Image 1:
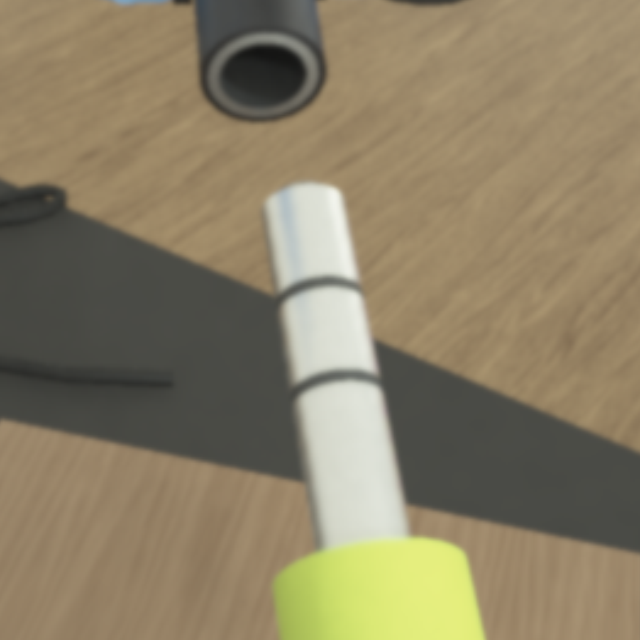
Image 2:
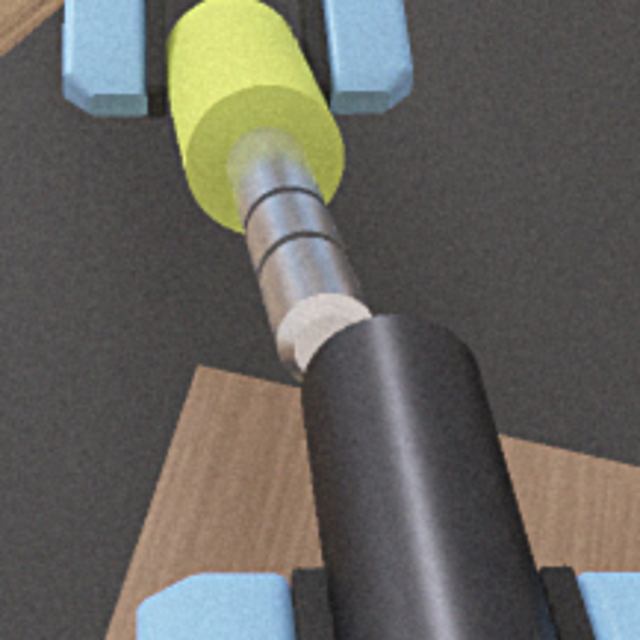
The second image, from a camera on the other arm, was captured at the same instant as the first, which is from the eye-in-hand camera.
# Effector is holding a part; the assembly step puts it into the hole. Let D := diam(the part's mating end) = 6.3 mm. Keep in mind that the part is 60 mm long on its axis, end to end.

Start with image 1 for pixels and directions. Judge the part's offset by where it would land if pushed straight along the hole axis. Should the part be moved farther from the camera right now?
No

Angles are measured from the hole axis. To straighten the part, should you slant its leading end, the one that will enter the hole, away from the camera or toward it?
away

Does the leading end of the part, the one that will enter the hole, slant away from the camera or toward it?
toward

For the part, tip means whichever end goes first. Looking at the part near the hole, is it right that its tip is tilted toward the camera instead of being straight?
Yes

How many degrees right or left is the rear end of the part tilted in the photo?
2° right.

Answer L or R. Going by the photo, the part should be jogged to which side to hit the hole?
L
